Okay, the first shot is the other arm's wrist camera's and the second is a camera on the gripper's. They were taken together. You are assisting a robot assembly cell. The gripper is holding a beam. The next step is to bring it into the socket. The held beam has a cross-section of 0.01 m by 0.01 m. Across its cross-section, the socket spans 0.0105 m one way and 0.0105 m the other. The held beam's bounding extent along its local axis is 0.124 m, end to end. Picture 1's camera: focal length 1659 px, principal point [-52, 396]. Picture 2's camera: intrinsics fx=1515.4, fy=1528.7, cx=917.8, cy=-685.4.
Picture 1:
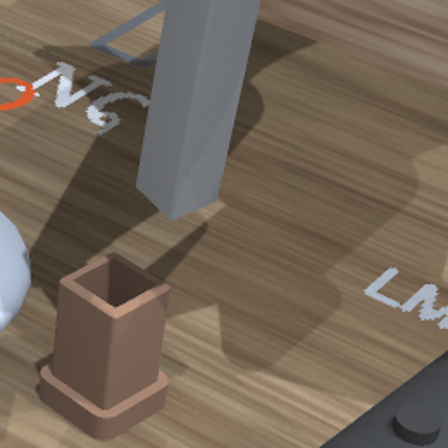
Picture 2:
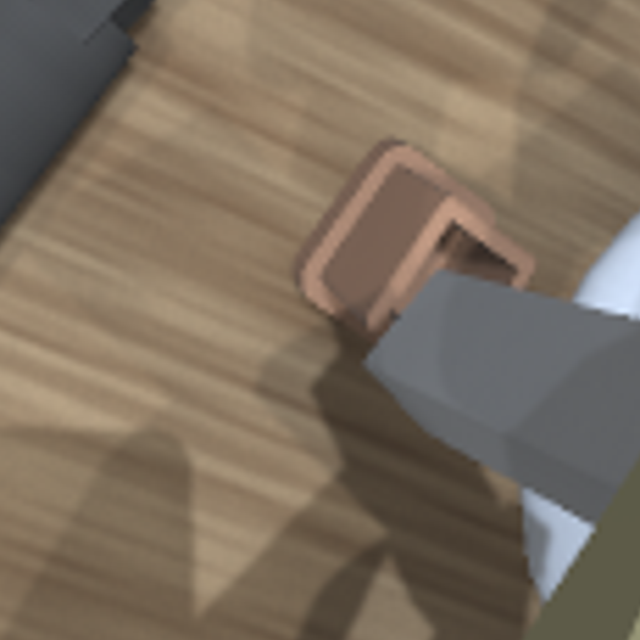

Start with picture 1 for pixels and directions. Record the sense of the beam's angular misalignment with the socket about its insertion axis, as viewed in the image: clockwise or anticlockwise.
clockwise
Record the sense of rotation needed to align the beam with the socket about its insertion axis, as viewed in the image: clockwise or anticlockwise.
anticlockwise
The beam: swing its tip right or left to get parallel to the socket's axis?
Right
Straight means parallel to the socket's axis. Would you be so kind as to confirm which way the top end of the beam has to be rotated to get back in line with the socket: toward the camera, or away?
Away
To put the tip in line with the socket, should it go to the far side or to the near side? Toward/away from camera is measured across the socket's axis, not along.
Far side
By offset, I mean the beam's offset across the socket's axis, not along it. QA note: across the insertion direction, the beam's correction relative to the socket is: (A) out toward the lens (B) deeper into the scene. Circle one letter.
B
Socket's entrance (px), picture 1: [114, 282]
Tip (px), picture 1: [176, 192]
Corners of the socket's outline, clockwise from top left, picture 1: [72, 280], [114, 258], [157, 285], [115, 308]
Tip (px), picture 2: [436, 349]
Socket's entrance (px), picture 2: [455, 292]
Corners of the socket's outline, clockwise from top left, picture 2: [451, 219], [519, 270], [459, 367], [388, 315]
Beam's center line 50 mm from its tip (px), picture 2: [617, 423]
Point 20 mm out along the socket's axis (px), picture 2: [517, 341]
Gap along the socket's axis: 0.020 m
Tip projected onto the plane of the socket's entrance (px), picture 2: [379, 298]
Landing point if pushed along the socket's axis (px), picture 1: [162, 292]
